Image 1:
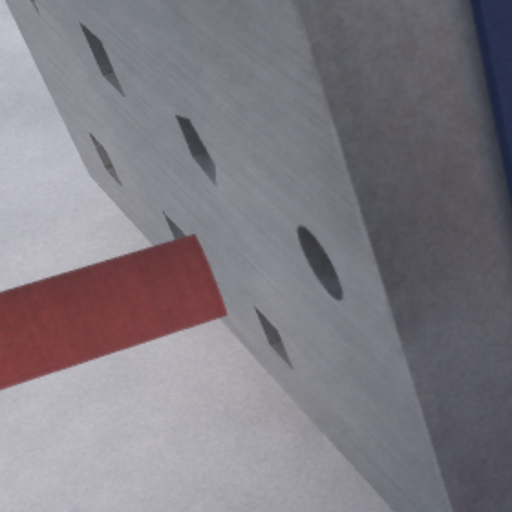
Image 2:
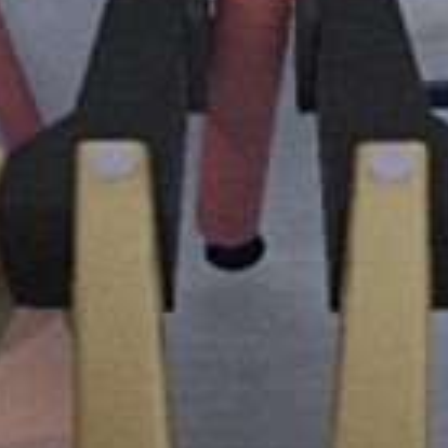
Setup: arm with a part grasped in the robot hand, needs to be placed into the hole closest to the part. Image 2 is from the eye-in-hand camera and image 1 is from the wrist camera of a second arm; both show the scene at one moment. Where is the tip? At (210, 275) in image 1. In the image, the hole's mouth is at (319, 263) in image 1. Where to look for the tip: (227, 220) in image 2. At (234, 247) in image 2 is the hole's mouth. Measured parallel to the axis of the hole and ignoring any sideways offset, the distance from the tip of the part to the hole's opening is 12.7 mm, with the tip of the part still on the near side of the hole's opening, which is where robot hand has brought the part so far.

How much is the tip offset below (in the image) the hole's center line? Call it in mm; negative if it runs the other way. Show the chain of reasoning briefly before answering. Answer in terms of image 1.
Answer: Tip at (210, 275), hole at (319, 263)
Gap along the axis ≈ 12.7 mm
Pushed straight in, it lands at (308, 230)
Its miss has a component of 35.4 px up in the image
Scale that way ≈ 8.23 px/mm
Offset = 35.4 / 8.23 = 4.3 mm
=> -4.3
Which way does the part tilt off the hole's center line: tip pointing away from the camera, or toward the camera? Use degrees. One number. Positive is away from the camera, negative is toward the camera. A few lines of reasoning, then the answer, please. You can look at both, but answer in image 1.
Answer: If it were straight, the part would be seen about 81° from end-on
It's seen about 87° from end-on
Its back end leans 87 - 81 = 6° away from the camera, so its tip points toward the camera
=> -6
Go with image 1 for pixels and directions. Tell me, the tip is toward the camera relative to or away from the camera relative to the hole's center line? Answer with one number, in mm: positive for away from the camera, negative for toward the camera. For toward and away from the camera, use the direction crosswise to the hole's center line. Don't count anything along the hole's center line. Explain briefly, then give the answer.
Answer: Image 1: tip at (210, 275), hole at (319, 263)
Image 2: tip at (227, 220), hole at (234, 247)
Let g be the gap along the axis, d the offset away from image 1's camera, and s the offset downward in image 1
s ≈ -4.3 mm
In image 1 it looks 11.6 mm out along the axis: 0.97 g + 0.24 d = 11.6
In image 2 it looks -0.6 mm across the axis (right is positive): 0.88 d - 0.47 s = -0.6
Solving: g = 12.7 mm, d = -3.0 mm
=> -3.0
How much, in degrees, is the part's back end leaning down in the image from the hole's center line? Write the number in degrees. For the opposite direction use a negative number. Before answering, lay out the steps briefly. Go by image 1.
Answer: Tip at (210, 275)
20 mm back along its center line: (28, 332)
If it were straight, that would be at (39, 354)
The difference has a component of 25.4 px up in the image
At about 9.34 px/mm, that's 25.4 / 9.34 = 2.7 mm
Its back end leans asin(2.7 / 20) = 8° that way, so its tip points down in the image
=> -8
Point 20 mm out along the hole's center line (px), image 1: (167, 336)
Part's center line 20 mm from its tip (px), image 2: (237, 132)
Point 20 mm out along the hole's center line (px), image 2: (223, 164)
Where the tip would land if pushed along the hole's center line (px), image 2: (234, 271)
